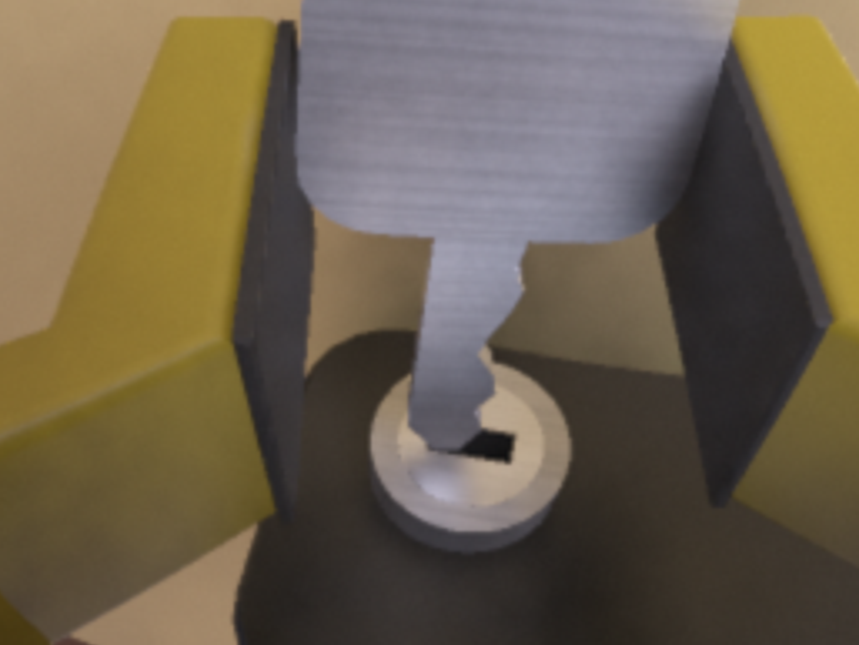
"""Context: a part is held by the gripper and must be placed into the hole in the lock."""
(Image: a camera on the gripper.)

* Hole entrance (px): (471, 442)
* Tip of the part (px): (444, 437)
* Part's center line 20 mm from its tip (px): (475, 271)
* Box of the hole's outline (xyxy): [425, 418, 516, 465]
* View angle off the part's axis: 37.7°
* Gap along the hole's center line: 3 mm
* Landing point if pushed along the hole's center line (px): (441, 452)
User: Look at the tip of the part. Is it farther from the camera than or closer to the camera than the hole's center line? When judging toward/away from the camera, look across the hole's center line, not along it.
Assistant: Closer
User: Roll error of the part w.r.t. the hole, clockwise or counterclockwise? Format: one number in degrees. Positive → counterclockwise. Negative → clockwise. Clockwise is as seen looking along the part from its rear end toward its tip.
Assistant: 11.3
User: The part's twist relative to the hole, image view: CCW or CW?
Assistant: CCW
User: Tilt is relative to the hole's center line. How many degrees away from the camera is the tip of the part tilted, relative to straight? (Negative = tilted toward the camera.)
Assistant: -10.0°
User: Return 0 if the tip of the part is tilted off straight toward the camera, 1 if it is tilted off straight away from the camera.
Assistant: 0
